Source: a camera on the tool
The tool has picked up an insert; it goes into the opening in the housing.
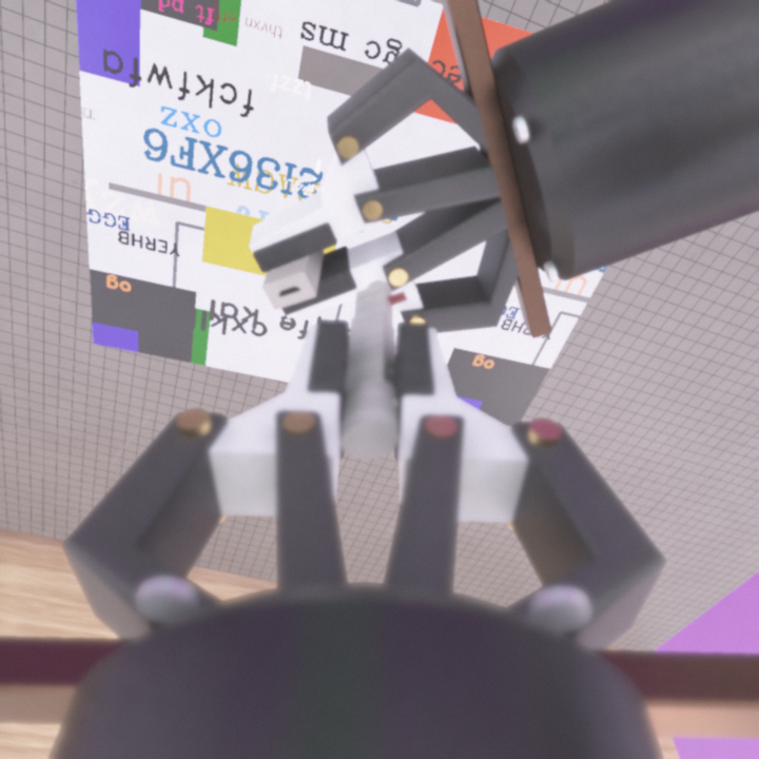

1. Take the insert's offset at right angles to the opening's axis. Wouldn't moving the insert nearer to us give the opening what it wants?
No

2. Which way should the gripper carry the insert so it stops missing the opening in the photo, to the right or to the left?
It should carry it to the left.

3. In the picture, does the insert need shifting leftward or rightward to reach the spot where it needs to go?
It needs shifting leftward.
